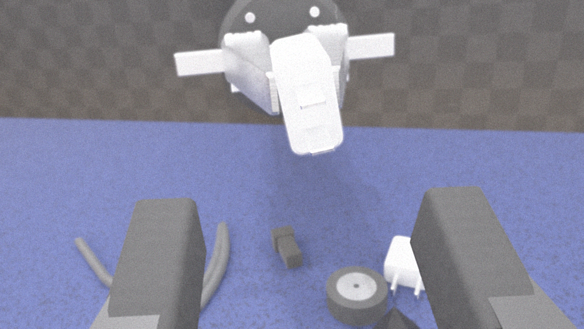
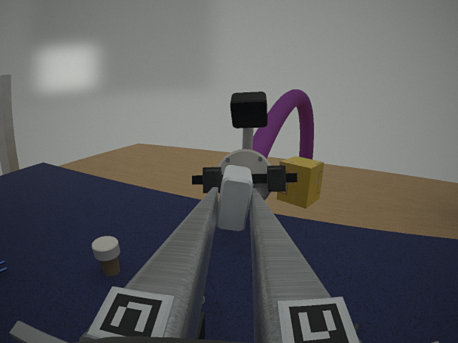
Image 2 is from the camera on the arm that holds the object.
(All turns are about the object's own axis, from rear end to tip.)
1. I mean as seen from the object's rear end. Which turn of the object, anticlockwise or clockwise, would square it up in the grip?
anticlockwise
